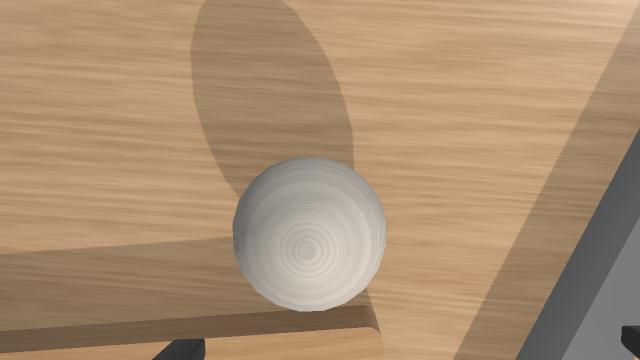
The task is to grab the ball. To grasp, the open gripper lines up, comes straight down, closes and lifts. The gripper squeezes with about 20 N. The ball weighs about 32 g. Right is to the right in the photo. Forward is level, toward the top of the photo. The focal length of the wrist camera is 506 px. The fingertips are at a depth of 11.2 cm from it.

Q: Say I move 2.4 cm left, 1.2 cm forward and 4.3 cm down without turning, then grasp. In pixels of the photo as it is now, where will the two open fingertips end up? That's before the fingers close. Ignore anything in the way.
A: [158, 246] and [461, 237]

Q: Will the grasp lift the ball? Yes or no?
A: Yes

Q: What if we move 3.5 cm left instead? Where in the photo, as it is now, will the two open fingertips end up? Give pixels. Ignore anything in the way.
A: [48, 347] and [463, 334]

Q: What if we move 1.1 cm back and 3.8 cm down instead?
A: [235, 328] and [544, 319]

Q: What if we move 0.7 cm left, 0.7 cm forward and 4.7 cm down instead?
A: [216, 260] and [511, 251]

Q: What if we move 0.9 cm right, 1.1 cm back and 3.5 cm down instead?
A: [263, 331] and [577, 322]
